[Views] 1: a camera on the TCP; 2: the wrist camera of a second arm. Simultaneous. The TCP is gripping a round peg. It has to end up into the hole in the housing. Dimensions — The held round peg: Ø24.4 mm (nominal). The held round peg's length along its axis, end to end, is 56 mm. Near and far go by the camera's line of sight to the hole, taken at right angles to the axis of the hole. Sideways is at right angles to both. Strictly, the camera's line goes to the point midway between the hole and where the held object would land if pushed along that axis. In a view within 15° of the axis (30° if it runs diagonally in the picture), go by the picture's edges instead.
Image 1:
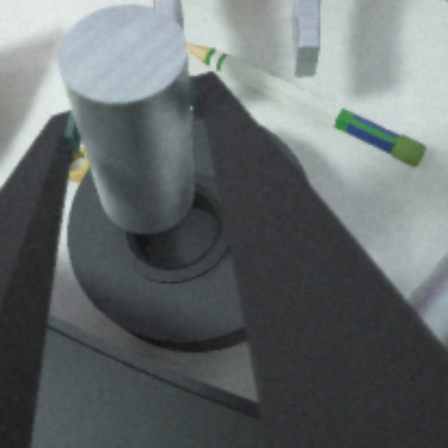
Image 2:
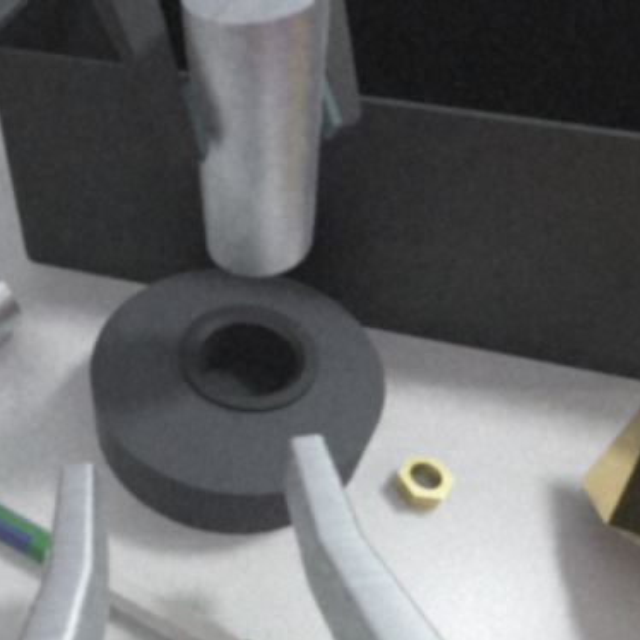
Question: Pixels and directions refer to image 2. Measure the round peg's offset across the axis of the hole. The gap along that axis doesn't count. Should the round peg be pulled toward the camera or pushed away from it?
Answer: pulled
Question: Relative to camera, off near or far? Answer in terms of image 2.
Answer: Far
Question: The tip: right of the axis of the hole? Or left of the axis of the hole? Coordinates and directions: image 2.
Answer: Left
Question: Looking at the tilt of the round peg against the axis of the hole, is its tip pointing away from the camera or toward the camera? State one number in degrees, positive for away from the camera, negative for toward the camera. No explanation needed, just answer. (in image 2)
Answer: +6
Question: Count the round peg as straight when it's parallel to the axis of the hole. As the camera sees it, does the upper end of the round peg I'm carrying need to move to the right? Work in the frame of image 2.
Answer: Yes
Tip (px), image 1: (147, 191)
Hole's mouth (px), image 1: (173, 223)
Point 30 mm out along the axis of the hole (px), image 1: (150, 184)
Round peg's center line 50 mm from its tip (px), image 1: (125, 70)
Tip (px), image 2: (258, 238)
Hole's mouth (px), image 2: (248, 353)
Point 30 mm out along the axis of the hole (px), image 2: (263, 269)
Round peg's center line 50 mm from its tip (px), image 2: (255, 21)
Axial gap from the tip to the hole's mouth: 36 mm
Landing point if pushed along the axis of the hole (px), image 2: (242, 341)
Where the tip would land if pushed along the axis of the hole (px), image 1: (175, 237)
